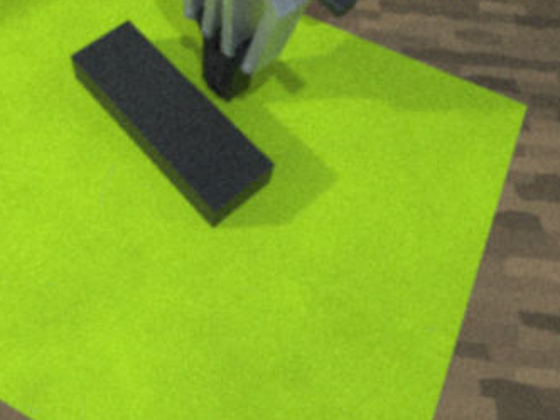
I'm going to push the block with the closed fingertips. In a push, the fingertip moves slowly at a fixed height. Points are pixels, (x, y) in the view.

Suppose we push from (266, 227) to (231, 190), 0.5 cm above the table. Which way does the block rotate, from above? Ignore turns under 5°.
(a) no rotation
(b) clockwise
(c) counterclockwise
a
